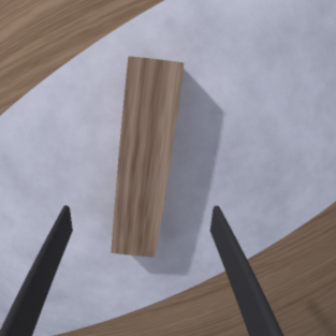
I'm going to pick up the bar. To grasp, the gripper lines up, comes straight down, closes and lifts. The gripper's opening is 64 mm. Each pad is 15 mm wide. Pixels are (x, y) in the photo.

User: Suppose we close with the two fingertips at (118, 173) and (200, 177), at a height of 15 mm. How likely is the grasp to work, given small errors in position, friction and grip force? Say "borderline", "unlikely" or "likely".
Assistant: borderline
